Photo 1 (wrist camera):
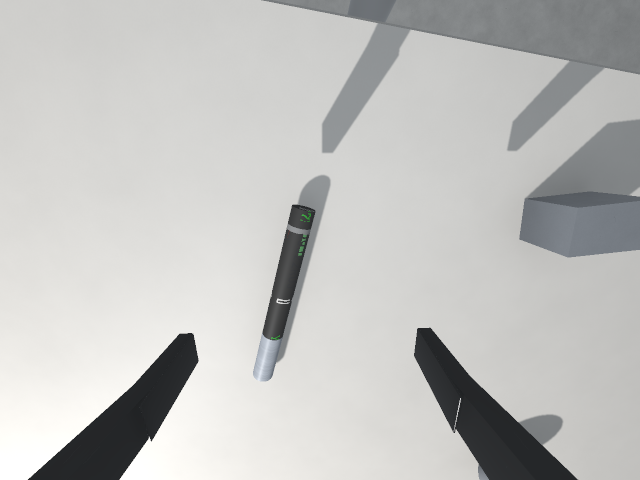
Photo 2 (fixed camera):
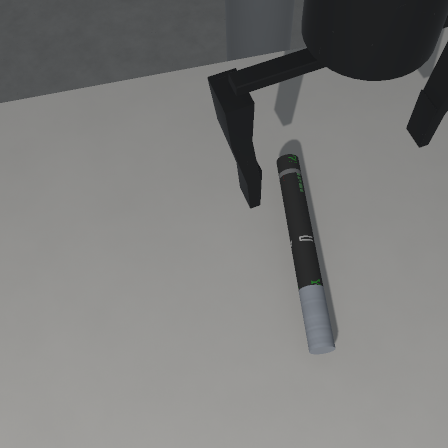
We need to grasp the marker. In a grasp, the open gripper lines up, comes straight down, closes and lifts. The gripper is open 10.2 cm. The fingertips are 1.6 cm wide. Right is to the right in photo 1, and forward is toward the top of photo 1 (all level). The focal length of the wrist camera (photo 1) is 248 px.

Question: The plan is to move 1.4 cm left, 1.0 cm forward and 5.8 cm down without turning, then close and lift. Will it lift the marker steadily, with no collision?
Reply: No

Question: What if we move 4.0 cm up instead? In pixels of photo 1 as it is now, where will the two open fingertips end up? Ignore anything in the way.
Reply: (136, 440) and (465, 430)

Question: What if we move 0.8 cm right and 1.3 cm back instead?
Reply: (218, 369) and (429, 364)

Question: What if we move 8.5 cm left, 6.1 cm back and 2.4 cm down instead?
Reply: (91, 402) and (255, 397)

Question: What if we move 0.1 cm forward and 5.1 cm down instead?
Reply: (231, 291) and (385, 288)
